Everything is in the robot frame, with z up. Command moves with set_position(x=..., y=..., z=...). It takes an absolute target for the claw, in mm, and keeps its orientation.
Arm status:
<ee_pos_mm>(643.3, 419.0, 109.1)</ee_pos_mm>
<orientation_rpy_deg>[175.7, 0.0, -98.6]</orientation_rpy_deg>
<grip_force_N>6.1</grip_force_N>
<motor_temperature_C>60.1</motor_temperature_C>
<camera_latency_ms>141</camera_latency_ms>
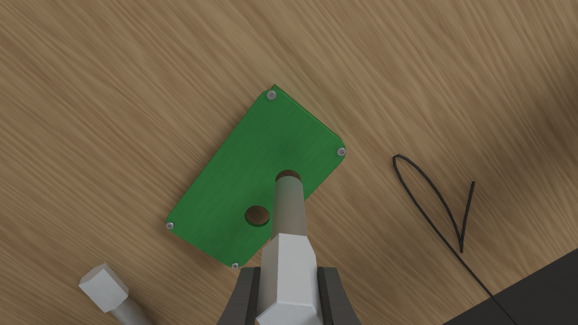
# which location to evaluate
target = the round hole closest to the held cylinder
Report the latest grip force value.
6.1 N
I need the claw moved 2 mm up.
set_position(x=643.3, y=419.0, z=111.1)
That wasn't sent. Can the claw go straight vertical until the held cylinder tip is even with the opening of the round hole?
set_position(x=643.3, y=419.0, z=89.1)
